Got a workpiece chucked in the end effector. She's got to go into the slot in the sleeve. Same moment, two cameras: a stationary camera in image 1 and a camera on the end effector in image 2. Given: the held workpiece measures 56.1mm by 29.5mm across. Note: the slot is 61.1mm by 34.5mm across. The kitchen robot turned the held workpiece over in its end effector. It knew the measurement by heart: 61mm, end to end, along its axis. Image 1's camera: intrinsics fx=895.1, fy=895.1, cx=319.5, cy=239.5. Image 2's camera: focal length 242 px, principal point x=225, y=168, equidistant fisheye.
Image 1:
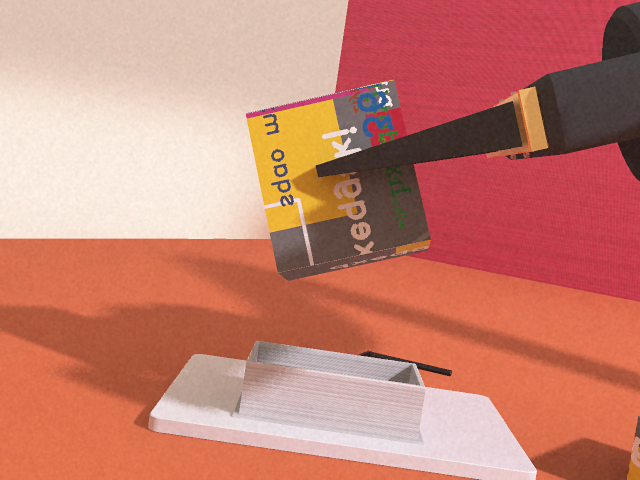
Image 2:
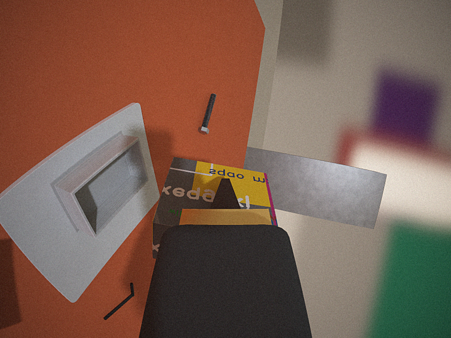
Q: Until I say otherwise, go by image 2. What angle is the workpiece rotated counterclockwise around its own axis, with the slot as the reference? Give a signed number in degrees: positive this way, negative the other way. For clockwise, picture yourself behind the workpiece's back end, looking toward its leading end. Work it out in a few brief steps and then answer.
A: Across its leading end, its midline runs from x=162, y=221 to x=164, y=184
Matched to the slot, that would run from x=162, y=219 to x=163, y=185
So it's rolled about 4° clockwise
Final answer: -4
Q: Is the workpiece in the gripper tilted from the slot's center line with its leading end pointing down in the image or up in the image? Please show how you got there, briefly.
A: Leading end at x=162, y=203
10 mm back along its center line: x=179, y=206
If it were straight, that would be at x=177, y=208
The difference has a component of 2.0 px up in the image
At about 1.76 px/mm, that's 2.0 / 1.76 = 1.1 mm
Its back end leans asin(1.1 / 10) = 6° that way, so its leading end points down in the image
Final answer: down
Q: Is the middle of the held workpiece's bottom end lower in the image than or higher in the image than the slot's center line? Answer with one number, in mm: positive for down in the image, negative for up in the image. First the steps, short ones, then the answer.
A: Leading end at x=162, y=203, slot at x=116, y=185
Gap along the axis ≈ 38.8 mm
Pushed straight in, it lands at x=115, y=188
Its miss has a component of 2.9 px down in the image
Scale that way ≈ 1.52 px/mm
Offset = 2.9 / 1.52 = 1.9 mm
Final answer: 1.9
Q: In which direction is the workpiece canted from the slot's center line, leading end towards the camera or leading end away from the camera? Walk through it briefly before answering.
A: If it were straight, the workpiece would be seen about 60° from end-on
It's seen about 83° from end-on
Its back end leans 83 - 60 = 23° away from the camera, so its leading end points towards the camera
Final answer: towards
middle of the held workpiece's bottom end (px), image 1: x=355, y=261
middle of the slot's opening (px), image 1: x=335, y=362
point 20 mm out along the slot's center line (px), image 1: x=343, y=310
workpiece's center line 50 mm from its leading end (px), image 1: x=328, y=134
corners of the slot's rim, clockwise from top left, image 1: x=259, y=341, x=412, y=364, x=420, y=385, x=251, y=360
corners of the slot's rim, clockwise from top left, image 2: x=74, y=193, x=138, y=140, x=147, y=179, x=96, y=234
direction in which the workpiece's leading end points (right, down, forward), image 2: [-0.98, -0.17, -0.11]
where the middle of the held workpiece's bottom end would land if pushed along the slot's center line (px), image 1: x=340, y=362
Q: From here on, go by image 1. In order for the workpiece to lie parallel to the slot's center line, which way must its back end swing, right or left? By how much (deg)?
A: right, 21°
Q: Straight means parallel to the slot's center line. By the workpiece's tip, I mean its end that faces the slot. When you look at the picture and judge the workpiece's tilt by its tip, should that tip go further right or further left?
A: The tip should go further left.
